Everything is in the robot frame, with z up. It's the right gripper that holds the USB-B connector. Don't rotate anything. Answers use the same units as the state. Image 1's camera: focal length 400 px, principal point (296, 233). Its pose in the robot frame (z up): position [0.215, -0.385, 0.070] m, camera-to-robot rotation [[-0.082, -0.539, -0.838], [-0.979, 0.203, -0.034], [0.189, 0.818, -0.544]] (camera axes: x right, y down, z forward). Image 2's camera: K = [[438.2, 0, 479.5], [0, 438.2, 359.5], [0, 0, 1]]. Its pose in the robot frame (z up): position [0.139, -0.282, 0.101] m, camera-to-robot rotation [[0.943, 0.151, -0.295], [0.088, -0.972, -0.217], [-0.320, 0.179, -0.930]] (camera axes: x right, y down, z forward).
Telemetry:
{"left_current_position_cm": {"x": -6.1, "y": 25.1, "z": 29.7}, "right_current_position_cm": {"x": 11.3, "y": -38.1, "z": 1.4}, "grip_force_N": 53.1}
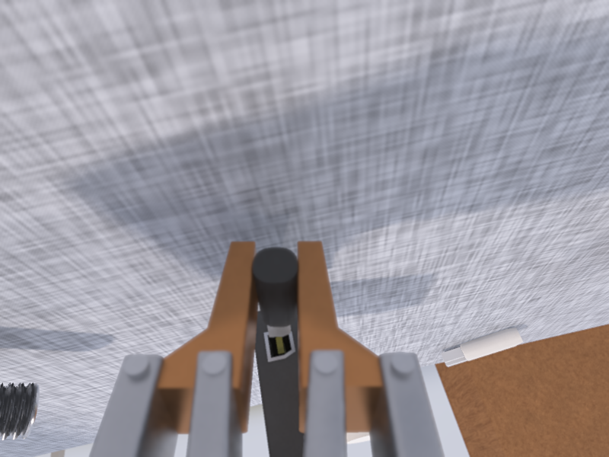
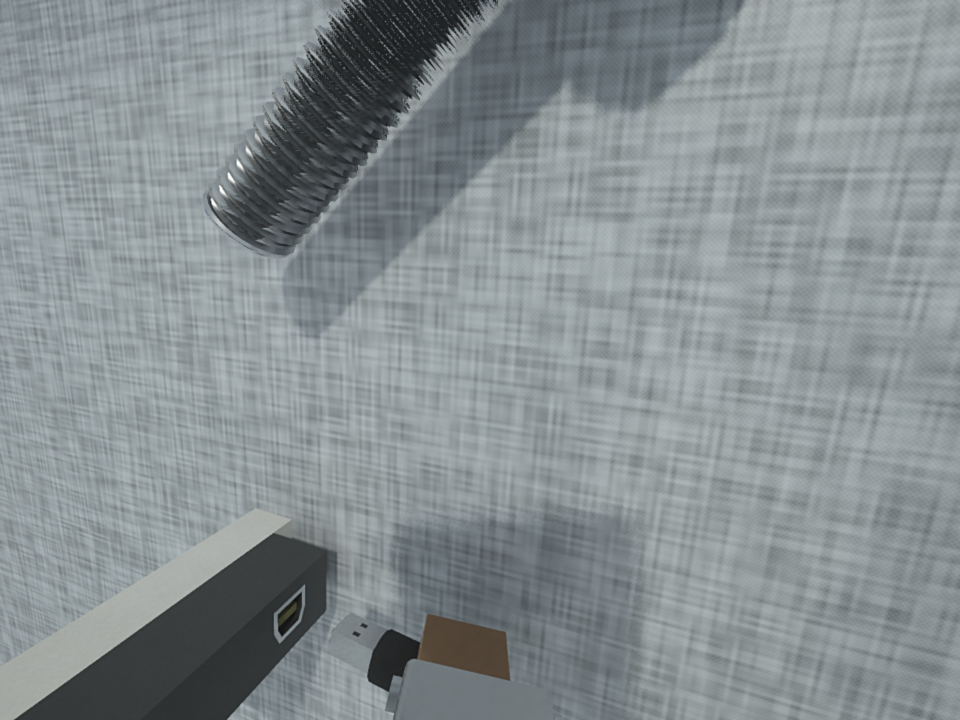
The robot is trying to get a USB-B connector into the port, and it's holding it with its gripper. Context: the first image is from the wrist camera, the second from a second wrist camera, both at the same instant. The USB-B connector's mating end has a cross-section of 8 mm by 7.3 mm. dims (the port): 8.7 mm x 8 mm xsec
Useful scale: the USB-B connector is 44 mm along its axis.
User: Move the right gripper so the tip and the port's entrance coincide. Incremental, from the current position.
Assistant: {"x": -1.3, "y": 0.2, "z": 0.2}

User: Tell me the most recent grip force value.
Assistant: 53.1 N

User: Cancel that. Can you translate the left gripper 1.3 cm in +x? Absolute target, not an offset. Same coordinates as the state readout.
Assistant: {"x": -4.8, "y": 25.1, "z": 29.7}
